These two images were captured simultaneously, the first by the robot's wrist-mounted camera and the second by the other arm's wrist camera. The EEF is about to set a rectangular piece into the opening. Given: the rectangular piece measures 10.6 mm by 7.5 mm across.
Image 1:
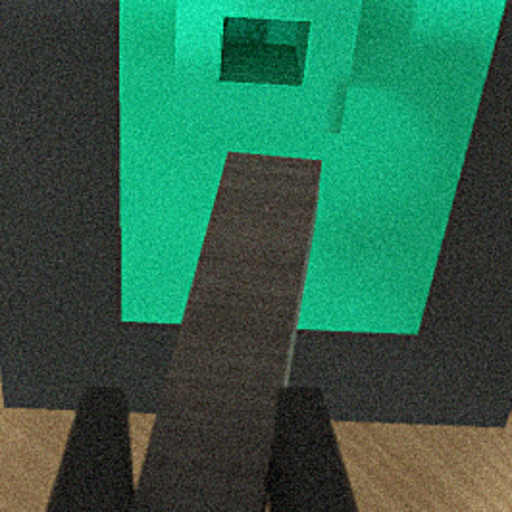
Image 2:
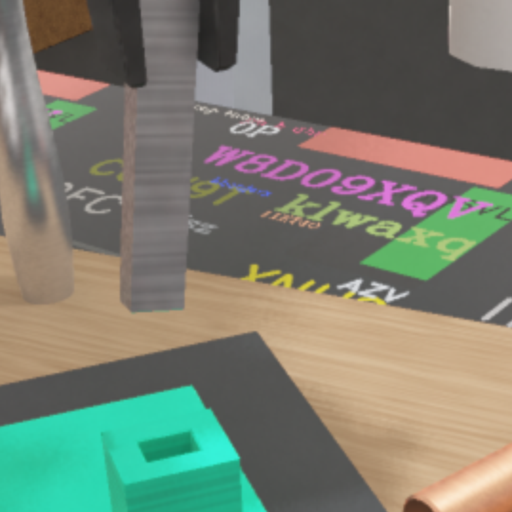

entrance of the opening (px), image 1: (264, 53)
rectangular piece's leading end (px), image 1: (273, 183)
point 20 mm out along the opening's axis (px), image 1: (272, 120)
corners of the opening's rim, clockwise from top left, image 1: (224, 17), (311, 22), (302, 87), (219, 82)
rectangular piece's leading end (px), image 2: (151, 306)
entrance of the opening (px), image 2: (168, 445)
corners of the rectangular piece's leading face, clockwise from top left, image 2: (119, 301), (171, 299), (184, 310), (130, 313)
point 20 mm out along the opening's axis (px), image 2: (159, 358)
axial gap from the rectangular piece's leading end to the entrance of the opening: 29.7 mm
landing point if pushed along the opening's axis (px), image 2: (164, 437)
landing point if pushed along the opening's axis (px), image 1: (261, 75)

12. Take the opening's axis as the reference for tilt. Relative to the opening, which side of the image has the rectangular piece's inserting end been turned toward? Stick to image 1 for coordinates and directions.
Right

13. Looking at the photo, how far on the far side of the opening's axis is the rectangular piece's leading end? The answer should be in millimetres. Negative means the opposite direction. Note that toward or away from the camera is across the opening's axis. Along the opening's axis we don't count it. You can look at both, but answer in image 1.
2.9

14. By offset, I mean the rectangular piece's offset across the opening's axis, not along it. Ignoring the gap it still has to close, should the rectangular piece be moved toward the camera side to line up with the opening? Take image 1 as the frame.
Yes

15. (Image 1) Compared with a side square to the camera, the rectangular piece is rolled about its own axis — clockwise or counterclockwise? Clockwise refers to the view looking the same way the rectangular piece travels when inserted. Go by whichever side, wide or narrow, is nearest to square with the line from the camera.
counterclockwise

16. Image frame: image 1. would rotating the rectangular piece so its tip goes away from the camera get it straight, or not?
yes

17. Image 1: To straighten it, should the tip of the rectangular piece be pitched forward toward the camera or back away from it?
The tip should be pitched back away from the camera.

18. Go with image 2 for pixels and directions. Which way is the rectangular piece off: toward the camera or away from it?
Away from the camera, 2.9 mm.

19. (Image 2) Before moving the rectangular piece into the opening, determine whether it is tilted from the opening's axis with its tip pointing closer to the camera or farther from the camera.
closer

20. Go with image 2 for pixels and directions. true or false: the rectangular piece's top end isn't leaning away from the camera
false
